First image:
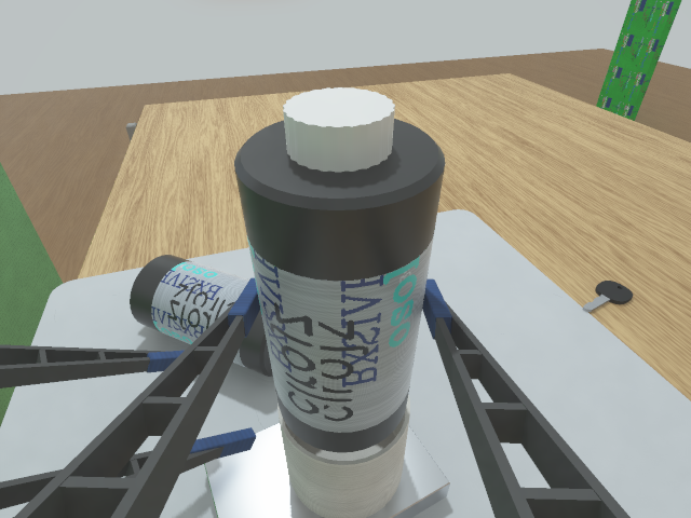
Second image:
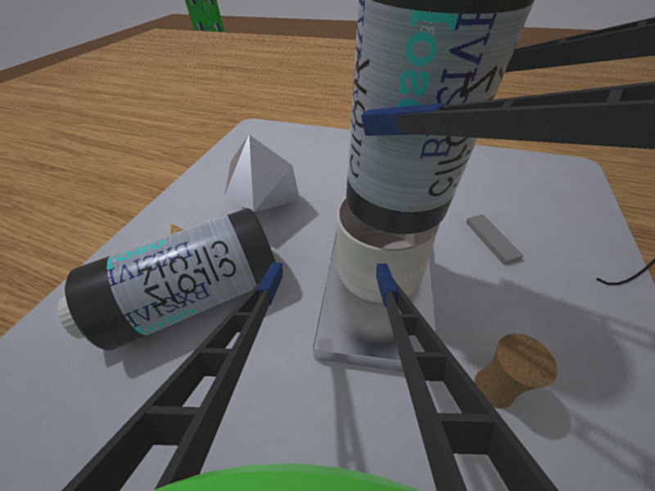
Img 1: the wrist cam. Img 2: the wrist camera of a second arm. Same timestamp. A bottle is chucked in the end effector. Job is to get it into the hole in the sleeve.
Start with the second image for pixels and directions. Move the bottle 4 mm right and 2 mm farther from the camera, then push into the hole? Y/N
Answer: No. That move goes the wrong way. Tilt the bottle's top 3.1° left, pivoting on its leading end. Shift the bottle 4 mm left and 2 mm farther from the camera. Then push it straight in.
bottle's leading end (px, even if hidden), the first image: [342, 391]
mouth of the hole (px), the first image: [343, 399]
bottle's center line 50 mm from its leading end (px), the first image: [341, 317]
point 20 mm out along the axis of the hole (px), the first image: [343, 373]
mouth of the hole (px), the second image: [387, 213]
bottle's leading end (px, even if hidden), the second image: [395, 200]
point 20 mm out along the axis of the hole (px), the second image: [390, 187]
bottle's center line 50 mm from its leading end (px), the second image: [413, 119]
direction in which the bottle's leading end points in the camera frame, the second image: [0.00, 0.65, 0.76]
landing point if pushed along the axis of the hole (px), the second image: [393, 216]
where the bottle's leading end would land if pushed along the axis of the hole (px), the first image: [342, 407]
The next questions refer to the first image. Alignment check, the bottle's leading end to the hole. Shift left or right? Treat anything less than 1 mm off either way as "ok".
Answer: ok
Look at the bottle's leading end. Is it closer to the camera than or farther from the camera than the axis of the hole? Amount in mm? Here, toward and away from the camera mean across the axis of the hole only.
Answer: closer, 4 mm
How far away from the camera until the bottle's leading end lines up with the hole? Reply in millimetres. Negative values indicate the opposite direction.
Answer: +4
